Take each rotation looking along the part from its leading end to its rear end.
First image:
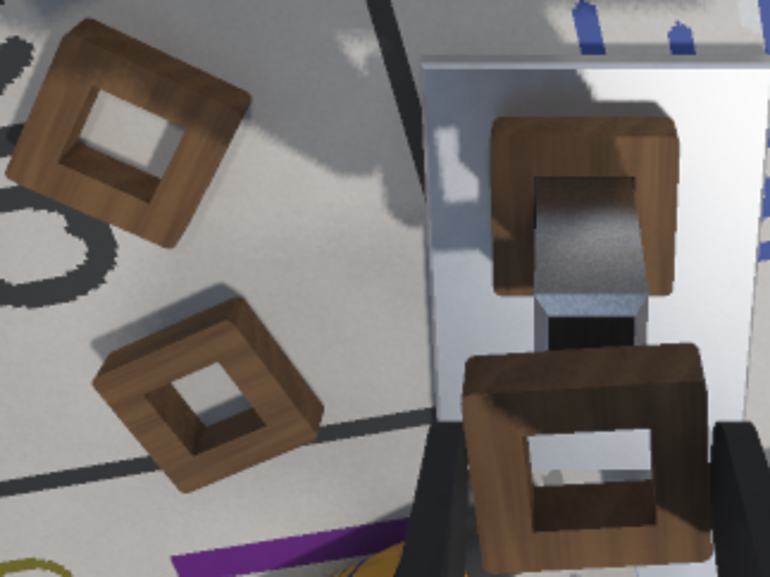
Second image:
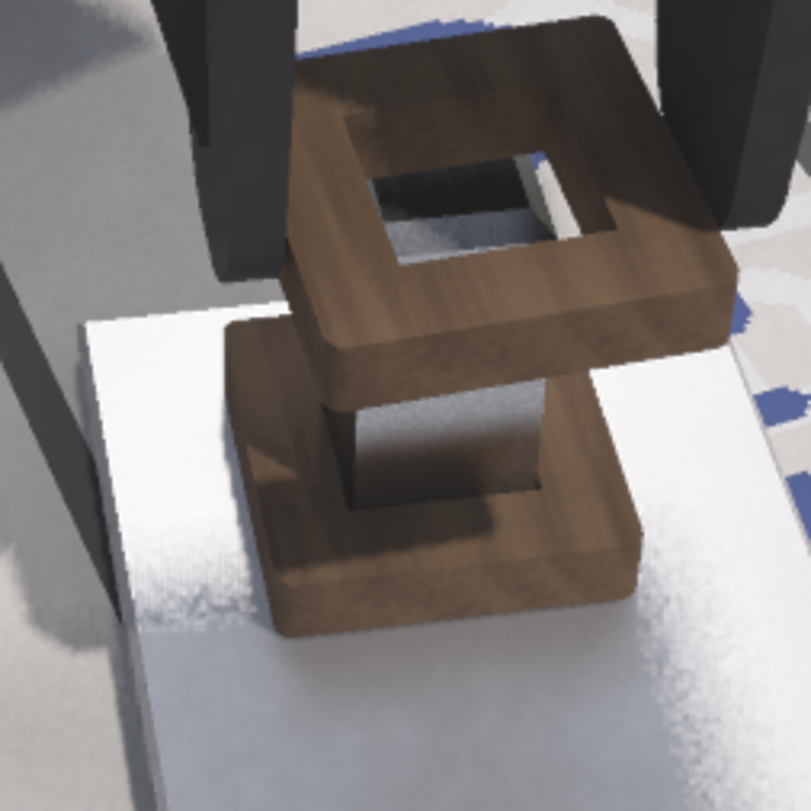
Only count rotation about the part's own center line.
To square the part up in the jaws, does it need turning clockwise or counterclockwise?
counterclockwise

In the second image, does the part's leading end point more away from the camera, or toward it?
away
